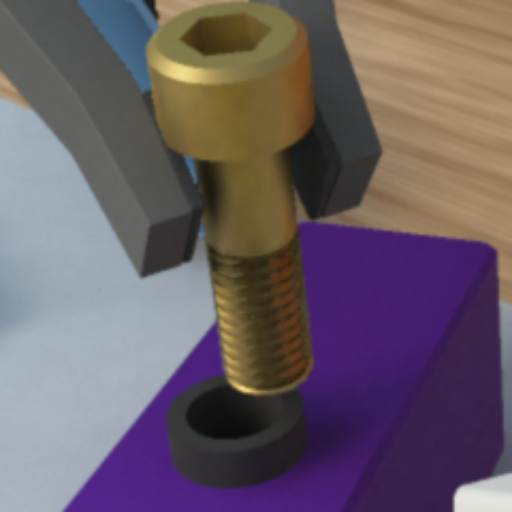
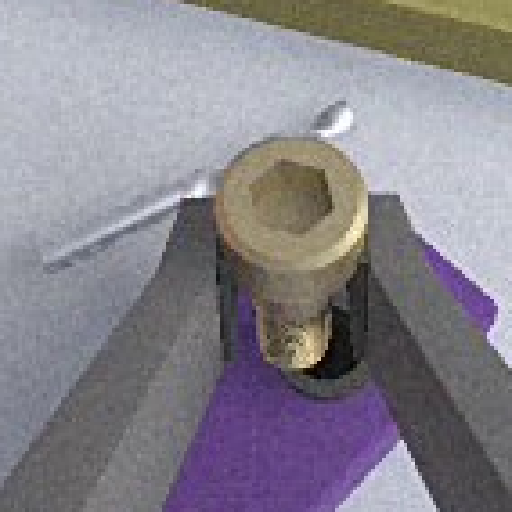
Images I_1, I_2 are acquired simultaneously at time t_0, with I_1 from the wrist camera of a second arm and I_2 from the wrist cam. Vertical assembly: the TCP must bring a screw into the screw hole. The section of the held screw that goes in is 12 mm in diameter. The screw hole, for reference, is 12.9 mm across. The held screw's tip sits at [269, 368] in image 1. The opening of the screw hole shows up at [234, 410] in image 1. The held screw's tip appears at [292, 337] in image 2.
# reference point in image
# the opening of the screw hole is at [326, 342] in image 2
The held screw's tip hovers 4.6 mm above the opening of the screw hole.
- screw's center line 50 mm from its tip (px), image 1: [226, 35]
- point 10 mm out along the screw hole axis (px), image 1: [226, 347]
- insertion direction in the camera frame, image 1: [0.04, 0.88, 0.47]
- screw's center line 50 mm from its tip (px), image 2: [291, 198]
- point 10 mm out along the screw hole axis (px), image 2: [325, 327]
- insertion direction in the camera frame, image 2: [0.06, 0.32, 0.95]
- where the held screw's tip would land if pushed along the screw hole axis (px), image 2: [294, 344]
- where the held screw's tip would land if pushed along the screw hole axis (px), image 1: [272, 397]
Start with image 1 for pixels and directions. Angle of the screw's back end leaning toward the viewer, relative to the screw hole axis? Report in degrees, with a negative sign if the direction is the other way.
6.3
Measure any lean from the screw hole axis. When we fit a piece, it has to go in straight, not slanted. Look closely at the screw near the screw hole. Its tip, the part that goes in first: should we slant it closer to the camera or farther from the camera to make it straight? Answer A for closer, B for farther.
A
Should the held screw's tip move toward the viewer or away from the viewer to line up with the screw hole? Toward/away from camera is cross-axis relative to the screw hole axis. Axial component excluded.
toward
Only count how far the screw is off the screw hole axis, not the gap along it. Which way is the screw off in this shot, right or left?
It's off to the right.
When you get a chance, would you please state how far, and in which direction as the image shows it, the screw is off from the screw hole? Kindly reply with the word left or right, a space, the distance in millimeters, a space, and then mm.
right 5.1 mm
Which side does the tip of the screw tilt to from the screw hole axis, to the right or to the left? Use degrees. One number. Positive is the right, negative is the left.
0.7
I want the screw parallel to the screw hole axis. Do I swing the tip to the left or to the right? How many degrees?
left, 0.7°
